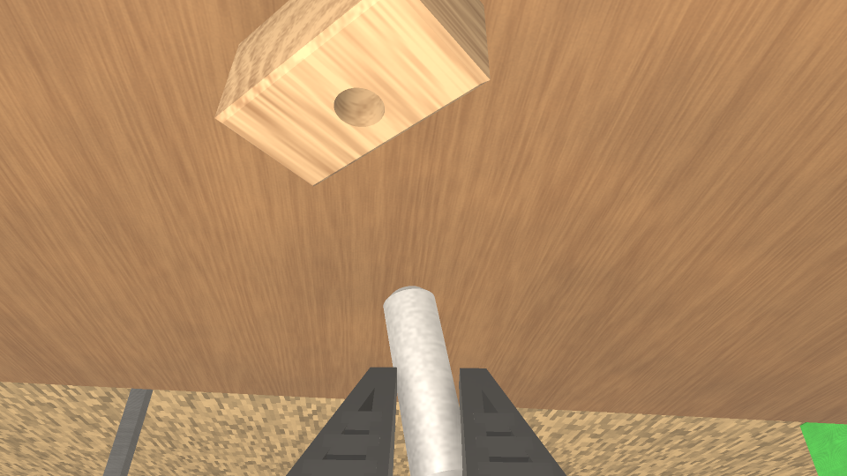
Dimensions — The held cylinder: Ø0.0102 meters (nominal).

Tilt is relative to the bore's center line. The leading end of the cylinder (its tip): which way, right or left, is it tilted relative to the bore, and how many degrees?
Left, 11°
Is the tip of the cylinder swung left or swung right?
It's swung left.
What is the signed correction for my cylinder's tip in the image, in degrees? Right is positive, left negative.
11°
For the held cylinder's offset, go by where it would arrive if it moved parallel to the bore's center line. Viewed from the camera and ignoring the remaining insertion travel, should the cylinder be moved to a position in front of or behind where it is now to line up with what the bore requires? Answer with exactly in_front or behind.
in_front
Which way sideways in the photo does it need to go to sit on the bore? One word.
left
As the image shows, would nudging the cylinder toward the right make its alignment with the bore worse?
Yes
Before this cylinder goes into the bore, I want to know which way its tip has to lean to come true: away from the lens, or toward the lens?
Toward the lens
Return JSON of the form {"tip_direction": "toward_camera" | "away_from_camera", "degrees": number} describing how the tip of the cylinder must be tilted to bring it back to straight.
{"tip_direction": "toward_camera", "degrees": 2}
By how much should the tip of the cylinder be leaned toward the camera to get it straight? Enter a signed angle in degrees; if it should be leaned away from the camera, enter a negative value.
2°
